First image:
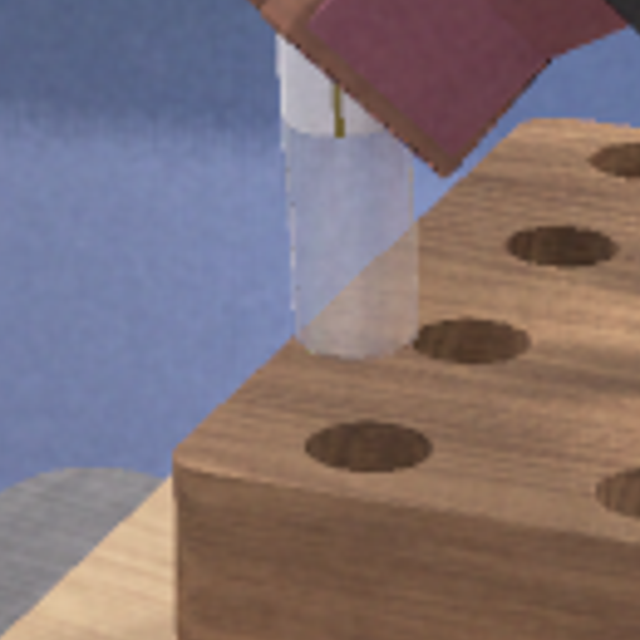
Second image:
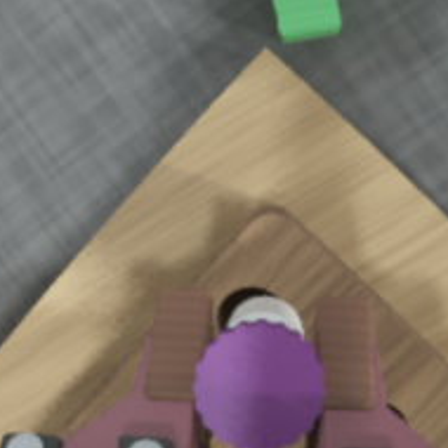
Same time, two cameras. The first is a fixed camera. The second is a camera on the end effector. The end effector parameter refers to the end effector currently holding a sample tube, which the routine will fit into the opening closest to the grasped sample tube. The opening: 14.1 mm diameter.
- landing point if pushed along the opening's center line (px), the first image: [357, 438]
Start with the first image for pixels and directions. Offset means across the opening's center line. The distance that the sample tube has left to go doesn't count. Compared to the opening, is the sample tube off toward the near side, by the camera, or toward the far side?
Toward the far side, 2.4 mm.
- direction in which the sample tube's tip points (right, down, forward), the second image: [0.01, -0.22, 0.98]
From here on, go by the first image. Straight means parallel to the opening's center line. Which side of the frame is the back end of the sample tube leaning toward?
Left
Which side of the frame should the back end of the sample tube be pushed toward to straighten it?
Right
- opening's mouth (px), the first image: [369, 447]
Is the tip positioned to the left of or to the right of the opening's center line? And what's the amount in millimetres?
1.3 mm left
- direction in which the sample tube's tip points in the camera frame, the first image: [0.02, 0.86, 0.52]
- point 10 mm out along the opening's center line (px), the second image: [250, 332]
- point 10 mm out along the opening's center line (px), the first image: [369, 361]
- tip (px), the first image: [358, 340]
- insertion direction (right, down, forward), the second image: [0.01, -0.27, 0.96]
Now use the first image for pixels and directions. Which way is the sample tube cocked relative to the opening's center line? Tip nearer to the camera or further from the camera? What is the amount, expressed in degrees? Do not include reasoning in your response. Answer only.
1° further
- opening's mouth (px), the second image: [251, 322]
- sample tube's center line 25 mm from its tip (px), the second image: [262, 354]
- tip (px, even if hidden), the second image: [264, 332]
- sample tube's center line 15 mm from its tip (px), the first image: [351, 209]
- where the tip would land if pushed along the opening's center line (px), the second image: [265, 321]
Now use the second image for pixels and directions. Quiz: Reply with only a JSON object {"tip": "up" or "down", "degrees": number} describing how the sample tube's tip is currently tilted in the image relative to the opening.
{"tip": "down", "degrees": 3}
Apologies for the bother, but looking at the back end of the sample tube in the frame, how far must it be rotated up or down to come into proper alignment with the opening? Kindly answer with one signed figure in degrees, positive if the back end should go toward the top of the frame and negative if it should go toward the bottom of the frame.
-3°
